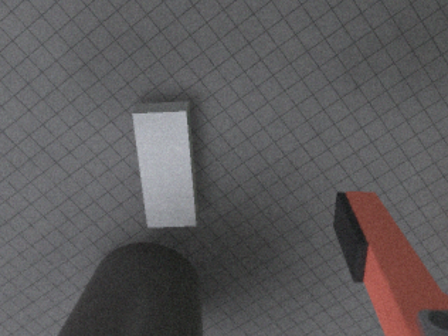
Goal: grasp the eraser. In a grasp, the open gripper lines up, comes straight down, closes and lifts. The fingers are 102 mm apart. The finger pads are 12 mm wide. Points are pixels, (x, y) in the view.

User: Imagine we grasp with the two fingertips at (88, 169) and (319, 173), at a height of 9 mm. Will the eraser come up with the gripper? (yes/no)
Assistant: yes
